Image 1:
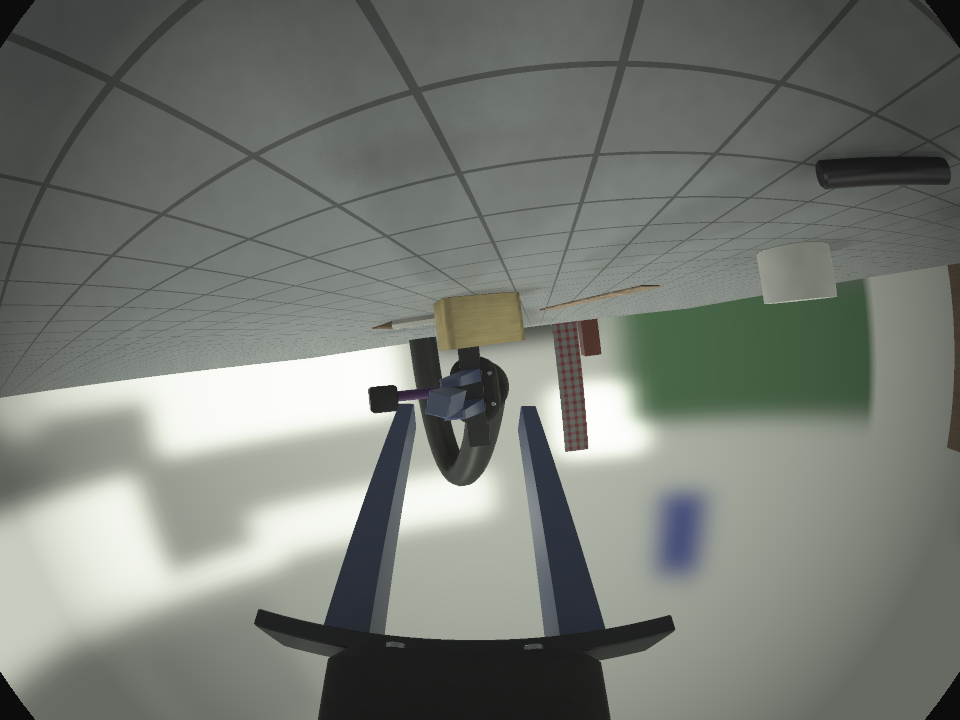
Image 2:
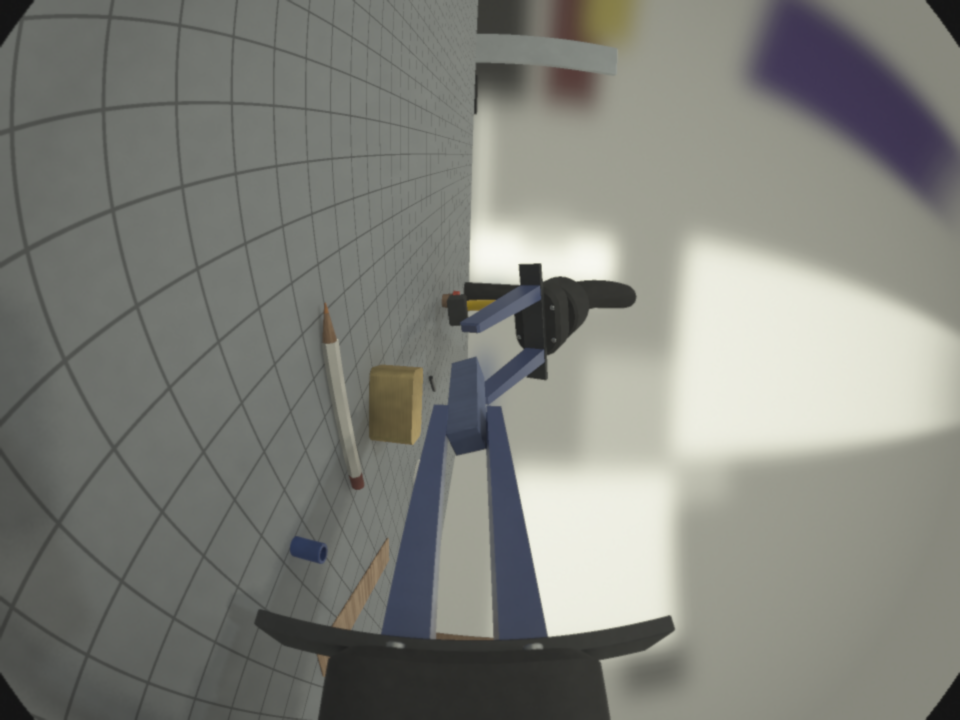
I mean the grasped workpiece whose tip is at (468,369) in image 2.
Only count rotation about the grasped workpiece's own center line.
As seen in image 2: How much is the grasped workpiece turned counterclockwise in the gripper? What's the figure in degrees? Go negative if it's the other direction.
19.2
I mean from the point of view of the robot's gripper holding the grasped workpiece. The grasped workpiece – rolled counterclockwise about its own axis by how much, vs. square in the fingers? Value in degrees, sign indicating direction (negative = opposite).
19.2
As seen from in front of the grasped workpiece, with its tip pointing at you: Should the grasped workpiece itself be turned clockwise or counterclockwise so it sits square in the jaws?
Counterclockwise
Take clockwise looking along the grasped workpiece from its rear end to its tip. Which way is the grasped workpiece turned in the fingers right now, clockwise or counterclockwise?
Counterclockwise
